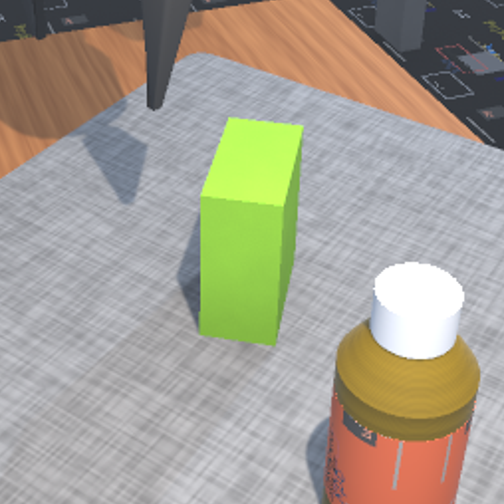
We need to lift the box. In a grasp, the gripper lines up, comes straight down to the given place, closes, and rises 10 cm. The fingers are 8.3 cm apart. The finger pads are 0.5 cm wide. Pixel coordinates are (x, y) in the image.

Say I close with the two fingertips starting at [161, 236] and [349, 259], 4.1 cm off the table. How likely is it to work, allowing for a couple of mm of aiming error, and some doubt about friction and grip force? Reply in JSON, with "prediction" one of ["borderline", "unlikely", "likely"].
{"prediction": "likely"}
